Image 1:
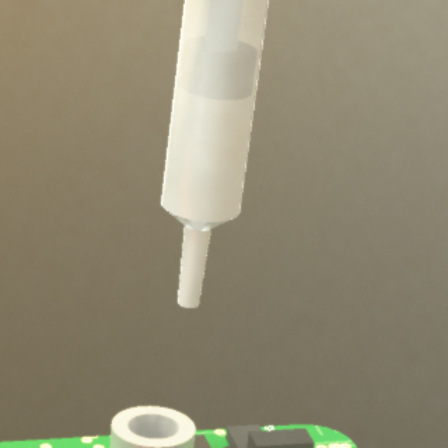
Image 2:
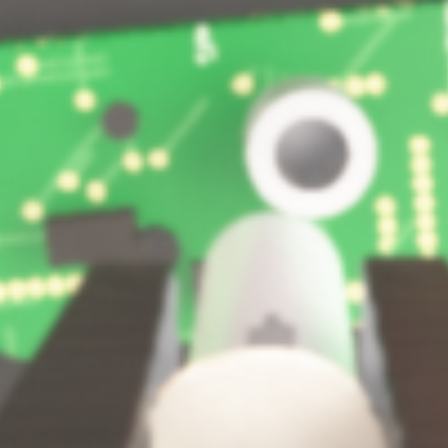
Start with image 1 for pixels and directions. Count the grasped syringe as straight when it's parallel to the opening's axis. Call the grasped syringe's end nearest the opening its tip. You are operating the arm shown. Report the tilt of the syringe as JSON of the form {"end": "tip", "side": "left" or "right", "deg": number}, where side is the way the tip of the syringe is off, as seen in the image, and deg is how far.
{"end": "tip", "side": "left", "deg": 2}
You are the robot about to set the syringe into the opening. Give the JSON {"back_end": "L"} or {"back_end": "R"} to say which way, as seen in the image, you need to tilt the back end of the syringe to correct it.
{"back_end": "L"}
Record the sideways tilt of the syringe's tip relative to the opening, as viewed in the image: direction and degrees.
Left, 2°
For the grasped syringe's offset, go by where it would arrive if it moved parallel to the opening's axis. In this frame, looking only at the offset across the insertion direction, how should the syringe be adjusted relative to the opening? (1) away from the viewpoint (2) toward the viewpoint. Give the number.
2
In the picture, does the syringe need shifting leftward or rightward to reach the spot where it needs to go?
It needs shifting leftward.
